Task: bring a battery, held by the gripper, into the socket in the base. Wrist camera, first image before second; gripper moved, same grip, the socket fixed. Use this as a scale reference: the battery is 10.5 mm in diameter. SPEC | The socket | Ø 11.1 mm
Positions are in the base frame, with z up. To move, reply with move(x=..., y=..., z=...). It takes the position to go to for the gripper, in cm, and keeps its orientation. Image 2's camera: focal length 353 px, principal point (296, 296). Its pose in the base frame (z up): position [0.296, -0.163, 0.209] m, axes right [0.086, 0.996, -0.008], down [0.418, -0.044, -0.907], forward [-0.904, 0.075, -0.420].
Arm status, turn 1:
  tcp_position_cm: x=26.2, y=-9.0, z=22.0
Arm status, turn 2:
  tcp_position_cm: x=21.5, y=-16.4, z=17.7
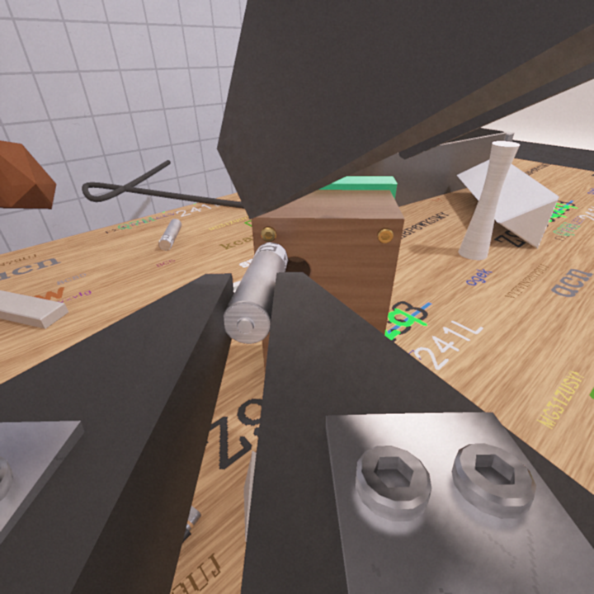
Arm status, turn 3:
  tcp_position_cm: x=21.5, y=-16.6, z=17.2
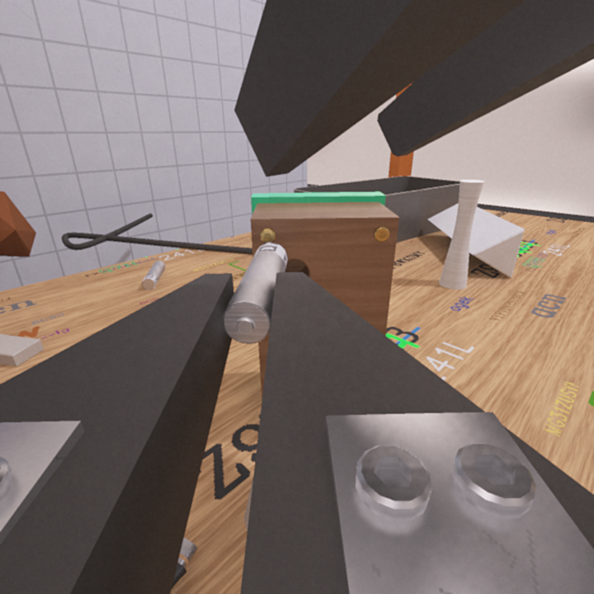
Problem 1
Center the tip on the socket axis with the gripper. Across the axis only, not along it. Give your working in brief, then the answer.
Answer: Now at x=21.5, y=-16.6, z=17.2
Move by x=0.0, y=0.7, z=-0.8
x: 21.5 + 0.0 = 21.5
y: -16.6 + 0.7 = -15.9
z: 17.2 - 0.8 = 16.4
So: move(x=21.5, y=-15.9, z=16.4)
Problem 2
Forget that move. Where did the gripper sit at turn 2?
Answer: x=21.5, y=-16.4, z=17.7
